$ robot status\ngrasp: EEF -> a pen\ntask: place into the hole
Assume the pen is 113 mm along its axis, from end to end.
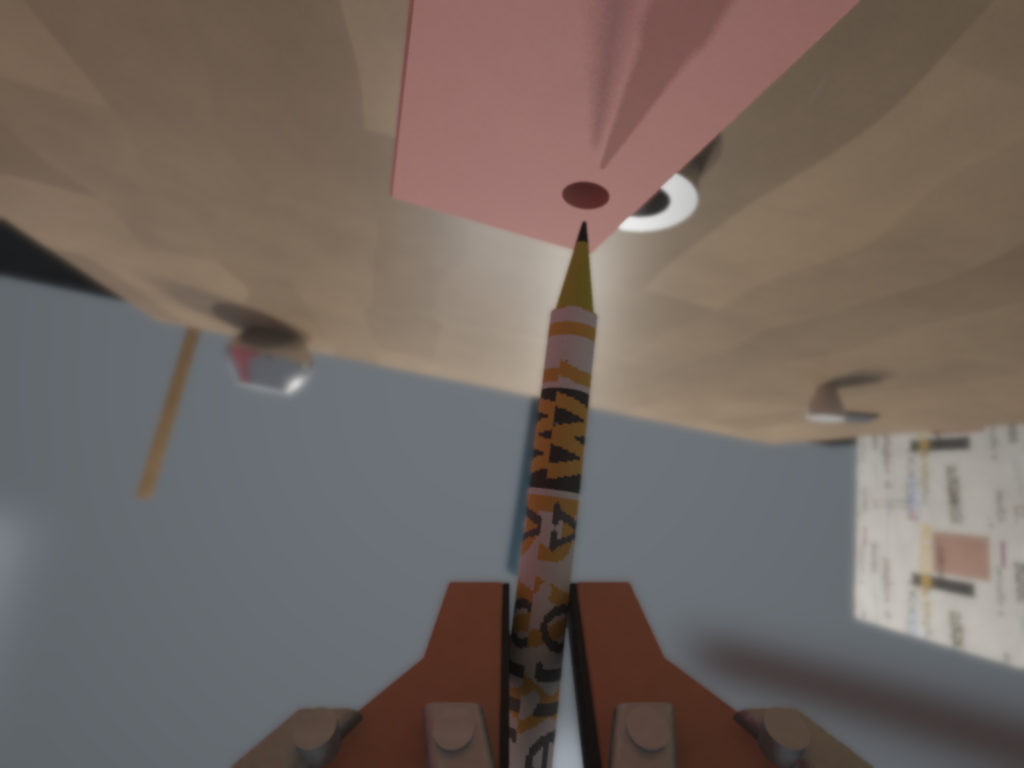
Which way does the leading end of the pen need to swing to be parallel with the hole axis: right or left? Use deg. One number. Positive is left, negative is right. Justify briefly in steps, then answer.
Leading end at [584, 222]
50 mm back along its center line: [553, 499]
If it were straight, that would be at [546, 498]
The difference has a component of 6.8 px right
At about 6.22 px/mm, that's 6.8 / 6.22 = 1.1 mm
Its rear end leans asin(1.1 / 50) = 1° that way, so its leading end points left
So: -1
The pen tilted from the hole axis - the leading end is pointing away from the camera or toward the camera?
Away
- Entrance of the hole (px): [585, 196]
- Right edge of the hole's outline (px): [609, 198]
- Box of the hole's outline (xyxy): [561, 181, 609, 209]
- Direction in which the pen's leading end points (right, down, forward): [0.13, -0.96, 0.24]
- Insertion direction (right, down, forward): [0.15, -0.97, 0.21]
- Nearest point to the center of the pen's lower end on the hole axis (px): [581, 223]
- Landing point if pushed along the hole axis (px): [588, 194]
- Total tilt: 2°
